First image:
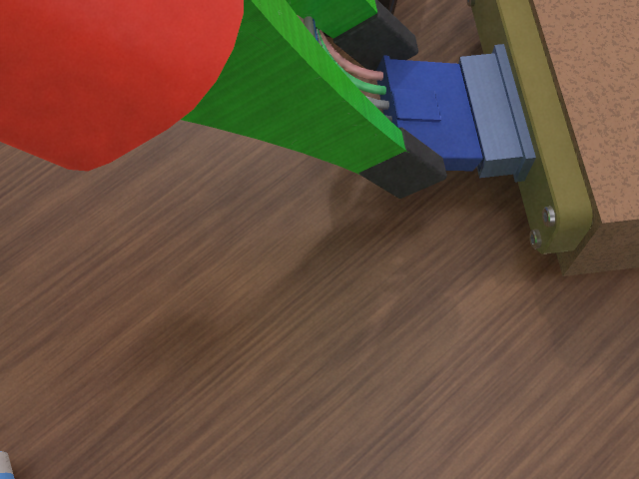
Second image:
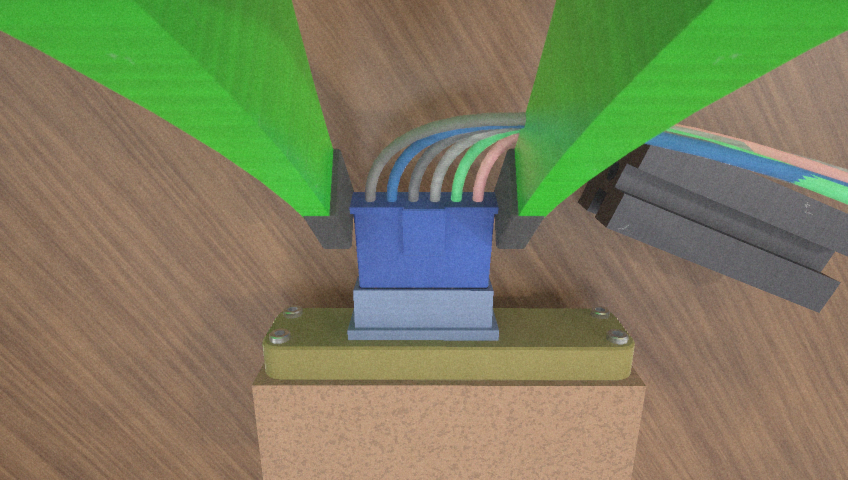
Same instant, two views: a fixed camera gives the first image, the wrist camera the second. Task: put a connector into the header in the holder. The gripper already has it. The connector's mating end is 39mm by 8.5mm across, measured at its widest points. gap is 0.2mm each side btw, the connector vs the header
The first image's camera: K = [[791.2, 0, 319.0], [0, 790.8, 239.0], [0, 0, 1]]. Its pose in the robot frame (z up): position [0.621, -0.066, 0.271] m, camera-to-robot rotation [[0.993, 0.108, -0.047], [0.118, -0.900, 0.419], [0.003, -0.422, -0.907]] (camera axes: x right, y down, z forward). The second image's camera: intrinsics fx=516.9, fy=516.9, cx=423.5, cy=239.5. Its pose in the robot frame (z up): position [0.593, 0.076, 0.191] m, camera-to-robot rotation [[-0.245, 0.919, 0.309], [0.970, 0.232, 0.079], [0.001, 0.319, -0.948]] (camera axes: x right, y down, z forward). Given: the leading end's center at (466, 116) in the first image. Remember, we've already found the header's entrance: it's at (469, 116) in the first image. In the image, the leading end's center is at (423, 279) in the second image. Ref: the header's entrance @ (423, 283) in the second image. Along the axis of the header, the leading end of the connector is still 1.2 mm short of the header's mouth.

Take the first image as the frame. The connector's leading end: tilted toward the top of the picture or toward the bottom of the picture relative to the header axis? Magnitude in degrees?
8 degrees down
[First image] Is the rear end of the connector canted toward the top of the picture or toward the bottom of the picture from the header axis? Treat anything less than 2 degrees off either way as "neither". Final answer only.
up
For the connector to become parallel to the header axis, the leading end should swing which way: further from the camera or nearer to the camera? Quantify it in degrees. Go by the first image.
13 degrees nearer
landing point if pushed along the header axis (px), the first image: (469, 116)
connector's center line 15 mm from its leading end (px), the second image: (423, 239)
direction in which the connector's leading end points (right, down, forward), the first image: [0.96, 0.00, 0.29]
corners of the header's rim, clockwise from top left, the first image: (460, 62), (484, 159), (479, 172), (456, 77)
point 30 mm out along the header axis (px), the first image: (383, 125)
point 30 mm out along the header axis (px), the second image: (423, 188)
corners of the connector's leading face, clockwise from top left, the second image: (362, 271), (485, 271), (488, 288), (359, 288)
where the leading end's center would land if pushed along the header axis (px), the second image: (423, 283)
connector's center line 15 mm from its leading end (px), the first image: (425, 114)
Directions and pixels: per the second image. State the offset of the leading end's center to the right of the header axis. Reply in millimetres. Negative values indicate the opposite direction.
0.2
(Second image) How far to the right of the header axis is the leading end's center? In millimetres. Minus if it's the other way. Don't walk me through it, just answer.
0.2
